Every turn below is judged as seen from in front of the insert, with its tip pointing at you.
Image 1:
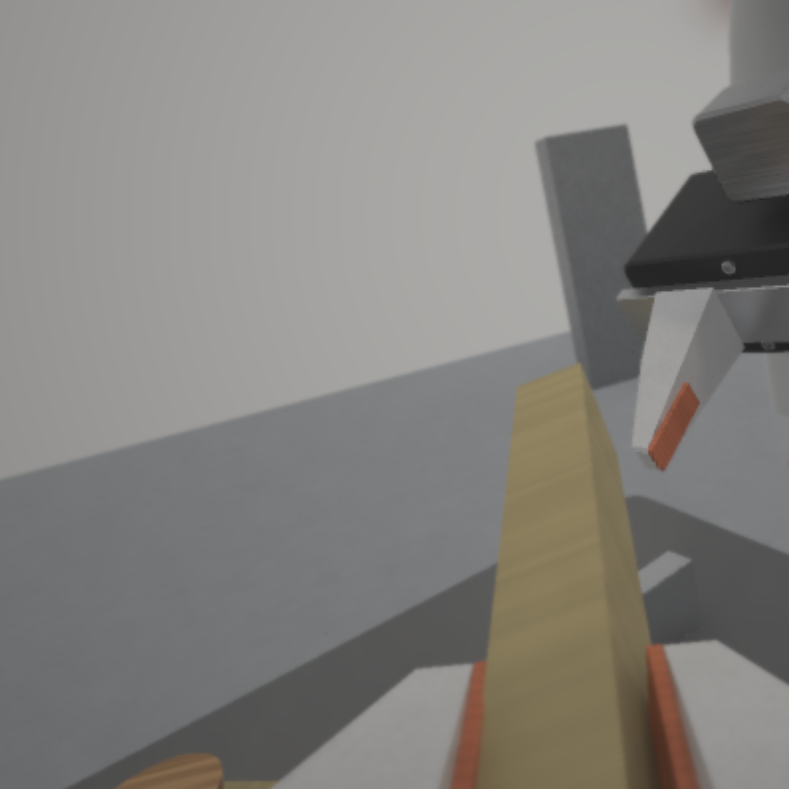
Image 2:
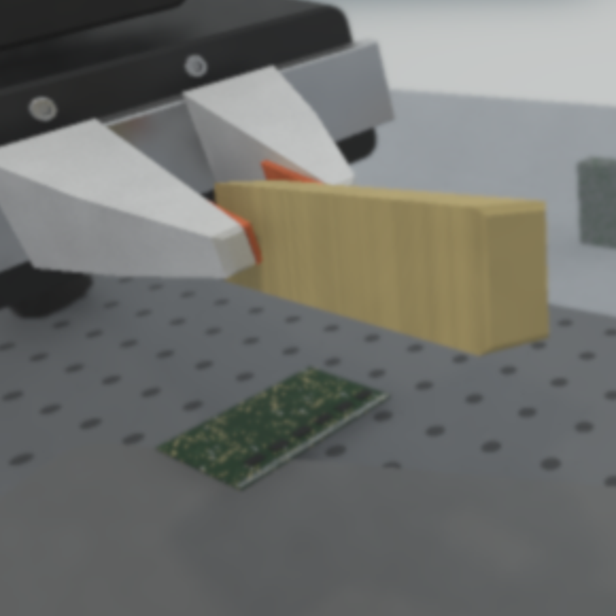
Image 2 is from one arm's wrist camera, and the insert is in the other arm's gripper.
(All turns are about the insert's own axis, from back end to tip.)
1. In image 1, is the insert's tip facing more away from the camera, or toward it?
Away

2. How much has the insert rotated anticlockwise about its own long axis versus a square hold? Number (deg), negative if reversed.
-18.9
